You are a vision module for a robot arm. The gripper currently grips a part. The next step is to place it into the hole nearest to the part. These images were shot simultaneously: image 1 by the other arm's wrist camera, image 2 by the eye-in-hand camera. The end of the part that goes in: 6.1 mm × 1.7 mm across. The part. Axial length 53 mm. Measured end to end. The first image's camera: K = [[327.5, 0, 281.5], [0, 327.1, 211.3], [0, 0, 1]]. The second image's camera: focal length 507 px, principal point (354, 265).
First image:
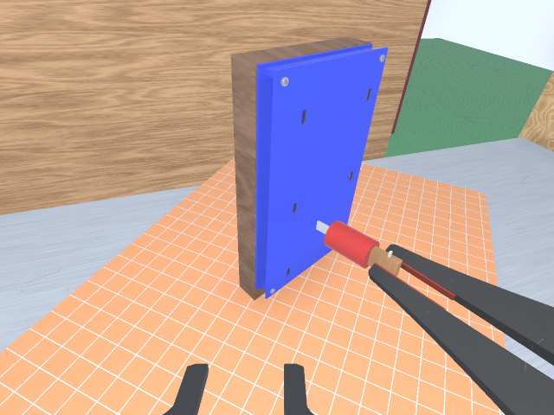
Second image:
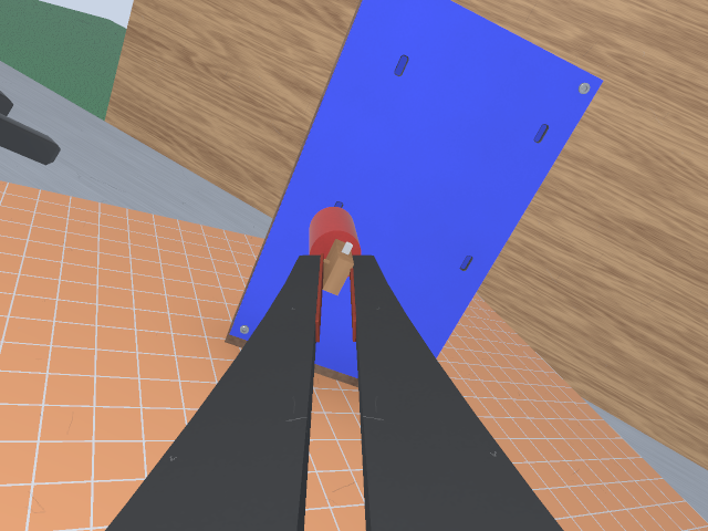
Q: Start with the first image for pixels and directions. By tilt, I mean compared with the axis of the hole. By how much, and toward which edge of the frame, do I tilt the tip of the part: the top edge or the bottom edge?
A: 3° toward the top edge

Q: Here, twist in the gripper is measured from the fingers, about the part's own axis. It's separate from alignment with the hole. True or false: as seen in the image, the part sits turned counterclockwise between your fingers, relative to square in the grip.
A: False

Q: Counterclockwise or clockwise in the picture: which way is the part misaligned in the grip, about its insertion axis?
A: clockwise

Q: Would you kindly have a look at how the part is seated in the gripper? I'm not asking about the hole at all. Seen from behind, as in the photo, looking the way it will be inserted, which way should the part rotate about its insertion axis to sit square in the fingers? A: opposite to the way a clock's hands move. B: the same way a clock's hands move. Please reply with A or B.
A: A

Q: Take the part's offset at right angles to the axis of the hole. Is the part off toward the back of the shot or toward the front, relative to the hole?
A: Toward the front

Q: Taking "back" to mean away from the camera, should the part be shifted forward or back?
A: back
